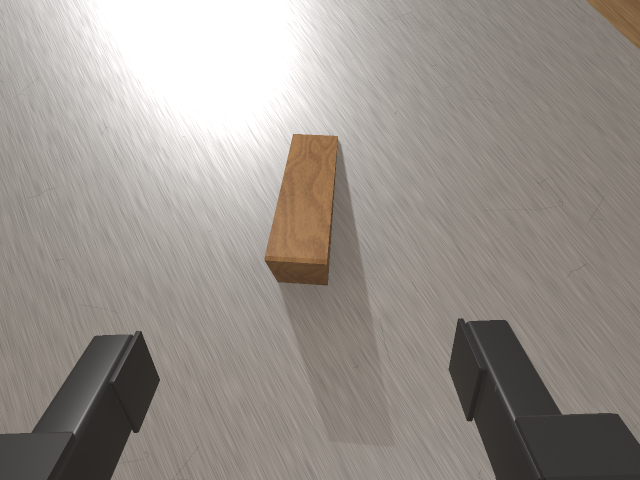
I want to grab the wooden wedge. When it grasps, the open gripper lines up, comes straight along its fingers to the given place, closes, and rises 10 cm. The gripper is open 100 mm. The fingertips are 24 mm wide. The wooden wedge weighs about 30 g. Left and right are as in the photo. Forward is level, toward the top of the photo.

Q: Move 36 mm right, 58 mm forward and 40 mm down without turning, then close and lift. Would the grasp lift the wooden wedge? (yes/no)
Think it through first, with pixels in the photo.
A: Open fingertips: [279, 230] and [492, 221]
Their height above the table: 21 mm
Way in: a finger hits the wooden wedge at [272, 260].
Answer: no

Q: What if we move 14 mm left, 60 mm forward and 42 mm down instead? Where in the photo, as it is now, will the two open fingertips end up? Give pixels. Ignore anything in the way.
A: [177, 228] and [384, 220]

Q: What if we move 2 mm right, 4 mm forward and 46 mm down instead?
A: [202, 350] and [426, 342]

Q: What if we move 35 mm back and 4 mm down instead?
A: [141, 471] and [461, 460]

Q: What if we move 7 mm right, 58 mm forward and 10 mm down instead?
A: [199, 206] and [447, 195]
